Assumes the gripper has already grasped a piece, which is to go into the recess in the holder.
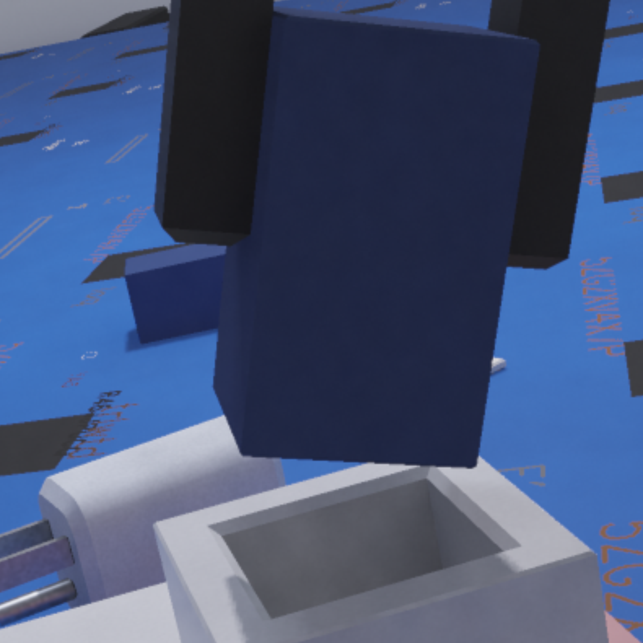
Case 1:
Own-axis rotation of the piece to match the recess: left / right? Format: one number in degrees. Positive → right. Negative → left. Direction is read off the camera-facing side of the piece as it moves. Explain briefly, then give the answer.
Across its lower end, its midline runs from (225, 421) to (446, 434)
Matched to the recess, that would run from (227, 424) to (443, 430)
So it's rolled about 5° left
Answer: +5
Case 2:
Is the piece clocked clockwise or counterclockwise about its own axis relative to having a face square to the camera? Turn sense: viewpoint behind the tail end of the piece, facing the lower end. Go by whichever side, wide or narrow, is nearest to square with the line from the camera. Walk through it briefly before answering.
Across its lower end, its midline runs from (225, 421) to (446, 434)
Square to the camera, that would run from (224, 414) to (449, 441)
So it's rolled about 13° counterclockwise
Answer: Counterclockwise
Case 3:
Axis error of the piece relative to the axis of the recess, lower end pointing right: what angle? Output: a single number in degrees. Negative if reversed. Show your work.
Lower end at (336, 427)
30 mm back along its center line: (370, 150)
If it were straight, that would be at (284, 157)
The difference has a component of 86.1 px right
At about 9.77 px/mm, that's 86.1 / 9.77 = 8.8 mm
Its tail end leans asin(8.8 / 30) = 17° that way, so its lower end points left
Answer: -17
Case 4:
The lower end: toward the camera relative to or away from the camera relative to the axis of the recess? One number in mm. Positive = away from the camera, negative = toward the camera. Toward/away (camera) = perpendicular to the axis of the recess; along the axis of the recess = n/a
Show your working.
Lower end at (336, 427), recess at (354, 535)
Gap along the axis ≈ 12.3 mm
Pushed straight in, it lands at (356, 530)
Its miss has a component of 4.6 px away from the camera
Scale that way ≈ 3.65 px/mm
Offset = 4.6 / 3.65 = 1.3 mm
Answer: +1.3
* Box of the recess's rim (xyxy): [219, 468, 506, 613]
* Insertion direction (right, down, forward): [0.20, 0.92, 0.34]
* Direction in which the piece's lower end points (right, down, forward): [-0.10, 0.95, 0.30]
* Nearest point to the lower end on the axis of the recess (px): (334, 432)
